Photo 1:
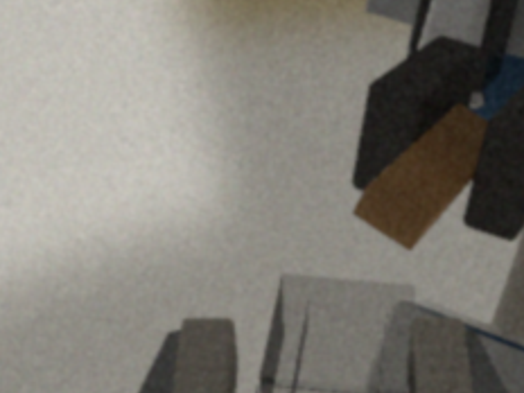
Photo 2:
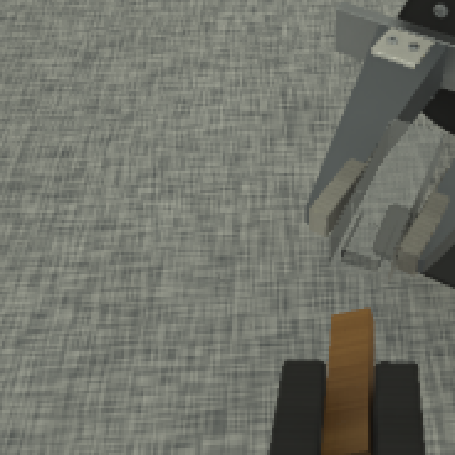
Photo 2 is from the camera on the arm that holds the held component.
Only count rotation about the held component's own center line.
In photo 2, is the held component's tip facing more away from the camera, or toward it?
Away
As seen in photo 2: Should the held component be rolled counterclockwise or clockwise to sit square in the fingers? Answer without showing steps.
Clockwise
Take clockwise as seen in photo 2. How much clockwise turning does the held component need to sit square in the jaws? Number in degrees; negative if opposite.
+16
